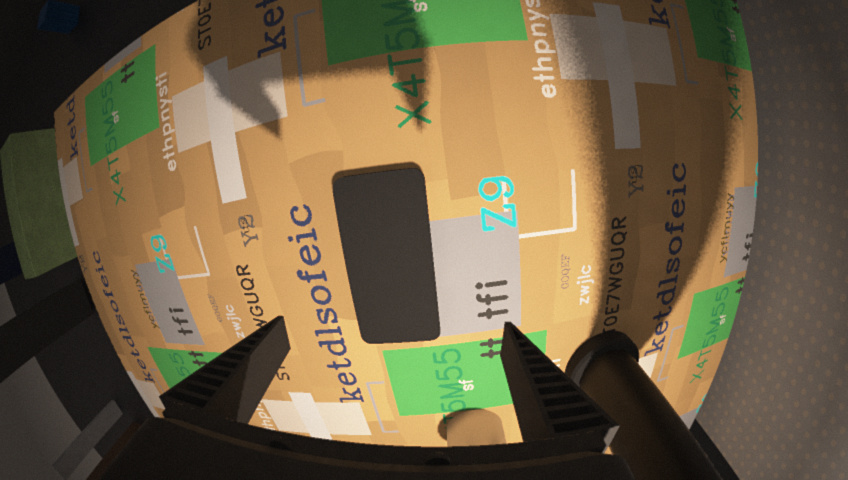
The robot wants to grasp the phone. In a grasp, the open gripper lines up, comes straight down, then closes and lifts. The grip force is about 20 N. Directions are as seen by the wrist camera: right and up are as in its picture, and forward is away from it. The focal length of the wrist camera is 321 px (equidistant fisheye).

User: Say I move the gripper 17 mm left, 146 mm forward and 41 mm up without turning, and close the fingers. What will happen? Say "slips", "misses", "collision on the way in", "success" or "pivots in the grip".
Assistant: success
